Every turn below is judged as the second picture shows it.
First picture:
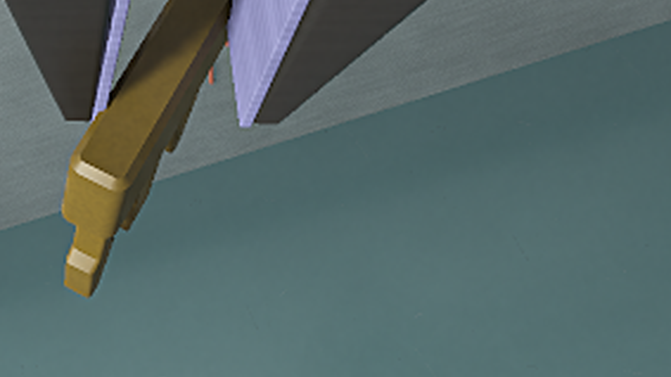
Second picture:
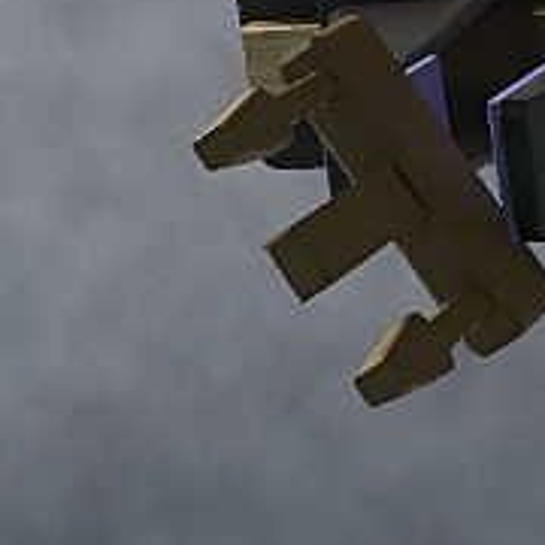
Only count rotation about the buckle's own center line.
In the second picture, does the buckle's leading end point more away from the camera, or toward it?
Toward
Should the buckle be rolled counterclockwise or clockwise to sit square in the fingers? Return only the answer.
Clockwise
